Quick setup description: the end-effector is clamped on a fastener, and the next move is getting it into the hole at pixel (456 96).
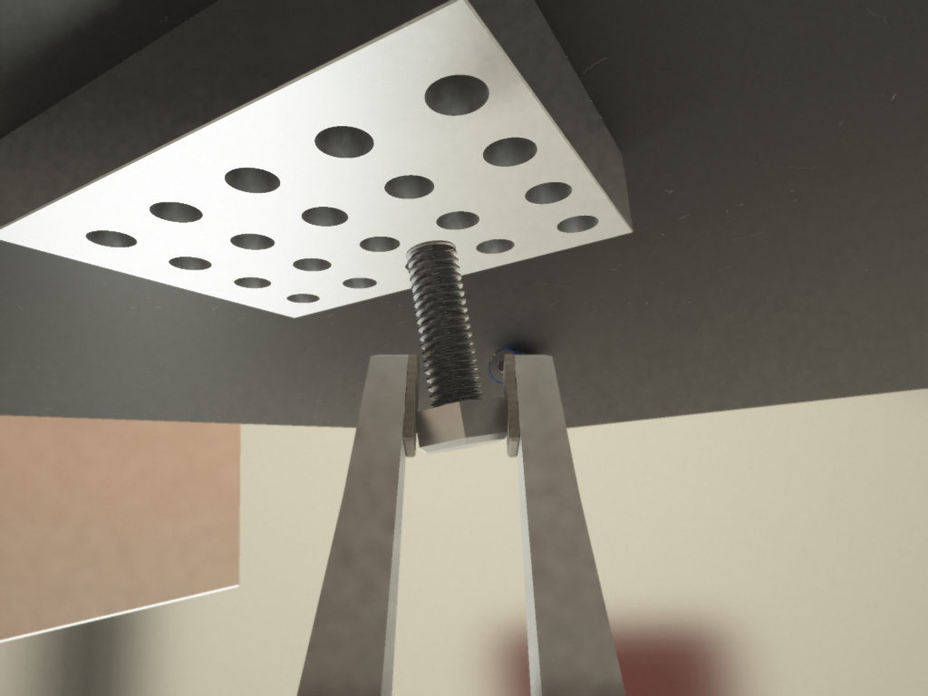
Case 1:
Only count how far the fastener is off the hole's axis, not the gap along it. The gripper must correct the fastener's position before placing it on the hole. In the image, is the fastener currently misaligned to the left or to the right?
To the left

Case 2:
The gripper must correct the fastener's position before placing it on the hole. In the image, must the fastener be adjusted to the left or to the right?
To the right

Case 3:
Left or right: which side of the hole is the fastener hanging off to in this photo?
left

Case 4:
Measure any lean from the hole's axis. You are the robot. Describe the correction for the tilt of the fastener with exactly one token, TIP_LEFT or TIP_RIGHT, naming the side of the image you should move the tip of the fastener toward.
TIP_RIGHT

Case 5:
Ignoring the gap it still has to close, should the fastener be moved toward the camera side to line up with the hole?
Yes

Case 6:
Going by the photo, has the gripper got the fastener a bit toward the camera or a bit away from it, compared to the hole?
A bit away from the camera, 18.3 mm.
